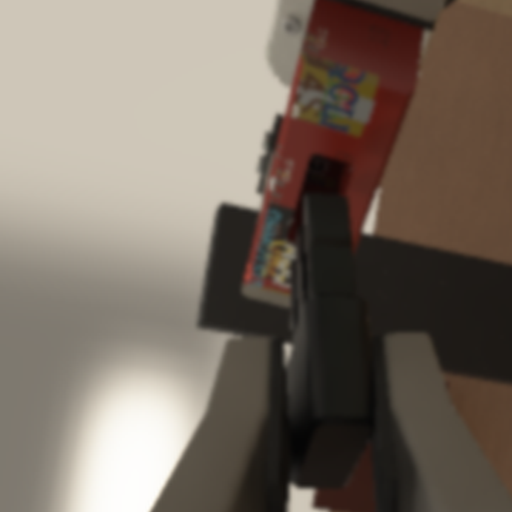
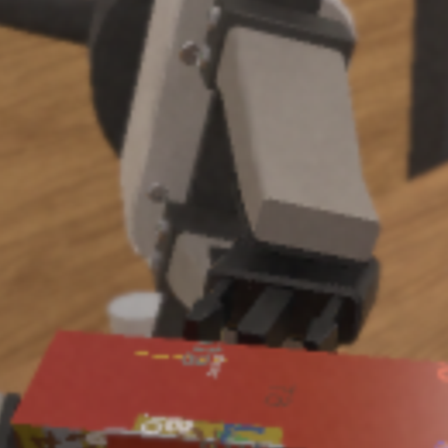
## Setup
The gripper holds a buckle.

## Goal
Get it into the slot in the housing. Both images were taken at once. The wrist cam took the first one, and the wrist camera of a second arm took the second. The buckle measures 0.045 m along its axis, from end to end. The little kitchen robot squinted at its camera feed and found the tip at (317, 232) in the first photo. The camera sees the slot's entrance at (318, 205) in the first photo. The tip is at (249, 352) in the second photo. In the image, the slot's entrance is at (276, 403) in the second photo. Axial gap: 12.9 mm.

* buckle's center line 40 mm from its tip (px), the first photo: (329, 431)
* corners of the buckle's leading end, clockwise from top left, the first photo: (305, 193), (348, 196), (327, 267), (289, 265)
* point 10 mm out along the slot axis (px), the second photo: (284, 364)
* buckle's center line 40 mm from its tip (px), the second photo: (301, 277)
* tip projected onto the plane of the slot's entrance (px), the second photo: (235, 402)
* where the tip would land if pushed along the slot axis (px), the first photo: (327, 184)
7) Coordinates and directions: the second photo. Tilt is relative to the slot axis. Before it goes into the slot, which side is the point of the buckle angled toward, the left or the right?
It's angled toward the left.
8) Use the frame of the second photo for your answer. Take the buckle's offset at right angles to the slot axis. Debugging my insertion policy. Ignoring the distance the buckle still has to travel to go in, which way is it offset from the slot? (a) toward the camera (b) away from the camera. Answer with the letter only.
b
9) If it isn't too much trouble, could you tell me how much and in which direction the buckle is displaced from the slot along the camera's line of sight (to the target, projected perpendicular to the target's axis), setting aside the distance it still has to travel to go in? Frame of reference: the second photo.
2 mm away from the camera
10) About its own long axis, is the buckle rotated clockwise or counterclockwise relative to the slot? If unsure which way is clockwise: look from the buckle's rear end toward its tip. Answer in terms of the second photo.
counterclockwise
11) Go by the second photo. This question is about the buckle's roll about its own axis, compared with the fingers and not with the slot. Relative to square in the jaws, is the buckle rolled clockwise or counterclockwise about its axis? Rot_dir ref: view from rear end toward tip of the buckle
clockwise
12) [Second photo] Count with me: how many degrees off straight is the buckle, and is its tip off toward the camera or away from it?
12 degrees, toward the camera.
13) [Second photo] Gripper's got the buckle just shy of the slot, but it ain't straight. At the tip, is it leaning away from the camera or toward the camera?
Toward
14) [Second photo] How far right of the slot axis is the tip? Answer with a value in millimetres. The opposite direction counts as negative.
-6
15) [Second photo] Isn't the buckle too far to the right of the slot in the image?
No
